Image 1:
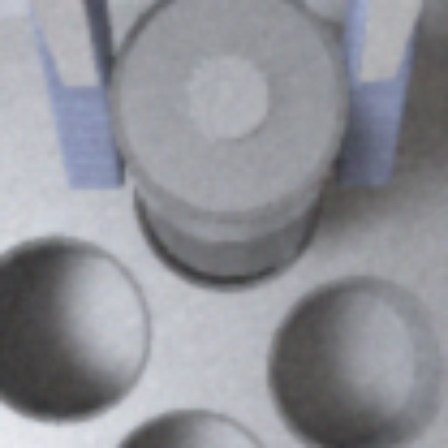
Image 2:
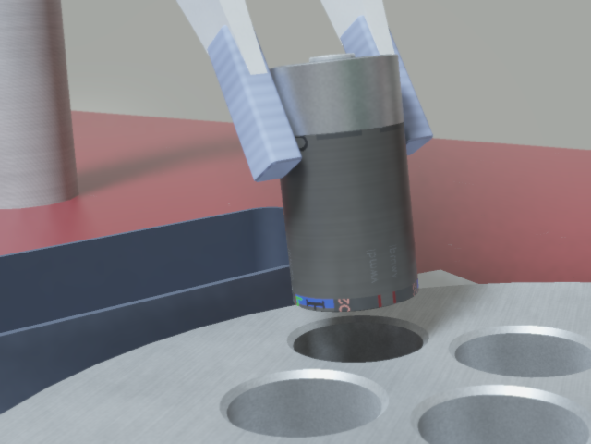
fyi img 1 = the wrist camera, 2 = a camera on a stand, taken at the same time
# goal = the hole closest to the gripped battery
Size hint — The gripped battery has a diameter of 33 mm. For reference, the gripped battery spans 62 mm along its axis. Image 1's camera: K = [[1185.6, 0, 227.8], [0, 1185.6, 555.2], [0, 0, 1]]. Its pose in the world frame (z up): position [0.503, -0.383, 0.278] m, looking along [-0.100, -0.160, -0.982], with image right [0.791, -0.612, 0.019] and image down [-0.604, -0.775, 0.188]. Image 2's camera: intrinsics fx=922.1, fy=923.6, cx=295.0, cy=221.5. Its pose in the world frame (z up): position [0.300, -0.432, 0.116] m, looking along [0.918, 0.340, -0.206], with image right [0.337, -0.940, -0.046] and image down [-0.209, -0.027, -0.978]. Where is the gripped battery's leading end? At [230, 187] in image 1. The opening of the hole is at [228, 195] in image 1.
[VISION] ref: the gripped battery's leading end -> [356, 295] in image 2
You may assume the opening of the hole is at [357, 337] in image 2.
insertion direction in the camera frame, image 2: [0.05, 0.98, 0.21]
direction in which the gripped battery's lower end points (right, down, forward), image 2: [0.11, 0.98, 0.15]
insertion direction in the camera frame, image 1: [-0.02, -0.19, 0.98]
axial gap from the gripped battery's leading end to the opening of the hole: 11.3 mm
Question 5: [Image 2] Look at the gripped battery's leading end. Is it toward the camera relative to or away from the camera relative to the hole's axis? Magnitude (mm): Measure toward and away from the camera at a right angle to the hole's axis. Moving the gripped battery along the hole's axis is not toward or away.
0.3 mm away
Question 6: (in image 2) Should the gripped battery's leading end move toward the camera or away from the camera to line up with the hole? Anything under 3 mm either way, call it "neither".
neither
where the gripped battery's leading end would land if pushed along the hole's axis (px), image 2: [357, 337]
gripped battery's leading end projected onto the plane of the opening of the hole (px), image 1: [229, 194]
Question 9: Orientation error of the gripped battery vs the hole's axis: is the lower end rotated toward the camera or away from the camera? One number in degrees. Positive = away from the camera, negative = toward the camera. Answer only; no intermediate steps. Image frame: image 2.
-3
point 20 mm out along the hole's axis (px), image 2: [355, 264]
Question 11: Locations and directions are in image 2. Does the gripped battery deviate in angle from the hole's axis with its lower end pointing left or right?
right
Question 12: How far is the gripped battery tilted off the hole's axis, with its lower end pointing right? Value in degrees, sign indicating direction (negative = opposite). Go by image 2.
+4
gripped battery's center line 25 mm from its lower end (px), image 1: [229, 157]
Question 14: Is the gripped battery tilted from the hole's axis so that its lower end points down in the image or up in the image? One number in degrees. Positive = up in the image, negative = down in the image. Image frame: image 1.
-4
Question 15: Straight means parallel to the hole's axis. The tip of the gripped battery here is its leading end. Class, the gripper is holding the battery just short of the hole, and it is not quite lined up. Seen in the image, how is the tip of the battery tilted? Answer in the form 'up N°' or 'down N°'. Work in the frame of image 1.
down 4°
